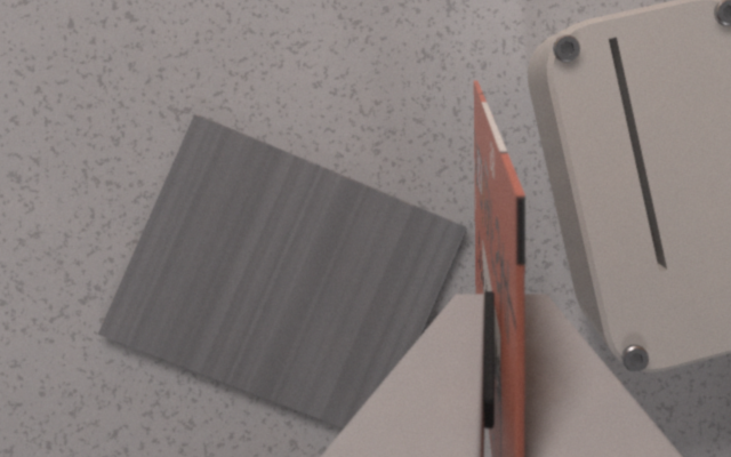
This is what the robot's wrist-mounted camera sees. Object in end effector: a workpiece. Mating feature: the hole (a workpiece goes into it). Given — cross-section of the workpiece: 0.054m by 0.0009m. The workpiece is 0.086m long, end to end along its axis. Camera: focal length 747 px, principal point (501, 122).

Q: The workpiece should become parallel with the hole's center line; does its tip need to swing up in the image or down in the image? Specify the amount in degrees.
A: Down, 9.1°
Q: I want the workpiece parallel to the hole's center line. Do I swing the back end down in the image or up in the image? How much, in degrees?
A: Up, 9.1°
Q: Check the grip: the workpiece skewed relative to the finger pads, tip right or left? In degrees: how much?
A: Left, 4.9°
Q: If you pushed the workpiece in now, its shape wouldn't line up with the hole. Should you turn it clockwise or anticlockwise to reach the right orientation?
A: Turn it anticlockwise.
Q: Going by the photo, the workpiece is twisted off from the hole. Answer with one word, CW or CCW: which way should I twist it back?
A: CCW
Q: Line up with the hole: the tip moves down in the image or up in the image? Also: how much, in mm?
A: Up, 9.9 mm
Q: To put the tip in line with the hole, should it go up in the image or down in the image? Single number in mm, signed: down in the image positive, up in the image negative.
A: -9.9
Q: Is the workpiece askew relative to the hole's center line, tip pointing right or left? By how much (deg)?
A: Right, 0.5°
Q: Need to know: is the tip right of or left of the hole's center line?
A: Left
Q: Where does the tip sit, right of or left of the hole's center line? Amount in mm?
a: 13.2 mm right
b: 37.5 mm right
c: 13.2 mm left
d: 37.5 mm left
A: d
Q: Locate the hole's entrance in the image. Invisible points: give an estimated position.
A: (638, 155)
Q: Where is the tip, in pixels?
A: (476, 203)
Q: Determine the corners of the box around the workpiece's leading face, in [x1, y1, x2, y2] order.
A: [473, 87, 479, 313]
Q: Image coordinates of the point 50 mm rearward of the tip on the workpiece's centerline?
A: (494, 299)
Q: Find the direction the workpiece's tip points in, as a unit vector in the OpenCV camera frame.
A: [-0.09, -0.19, 0.98]
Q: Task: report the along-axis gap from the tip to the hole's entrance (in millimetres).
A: 5.6 mm
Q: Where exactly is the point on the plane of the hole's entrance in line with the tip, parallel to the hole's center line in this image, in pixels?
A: (475, 200)
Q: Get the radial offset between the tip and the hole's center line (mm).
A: 38.8 mm
